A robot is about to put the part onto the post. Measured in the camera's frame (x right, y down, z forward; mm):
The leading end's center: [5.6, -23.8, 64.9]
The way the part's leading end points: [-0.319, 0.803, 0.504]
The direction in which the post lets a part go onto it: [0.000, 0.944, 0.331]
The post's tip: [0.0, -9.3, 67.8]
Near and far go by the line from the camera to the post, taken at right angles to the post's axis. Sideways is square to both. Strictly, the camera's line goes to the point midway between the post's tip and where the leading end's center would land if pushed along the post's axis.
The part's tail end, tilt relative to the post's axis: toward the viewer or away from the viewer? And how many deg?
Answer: Toward, 12°

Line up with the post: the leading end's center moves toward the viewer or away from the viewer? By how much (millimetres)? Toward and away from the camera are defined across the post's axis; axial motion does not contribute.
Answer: Toward, 2.3 mm

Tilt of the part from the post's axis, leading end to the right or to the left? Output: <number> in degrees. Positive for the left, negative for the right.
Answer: 19

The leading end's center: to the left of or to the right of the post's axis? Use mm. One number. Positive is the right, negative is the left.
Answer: 5.5
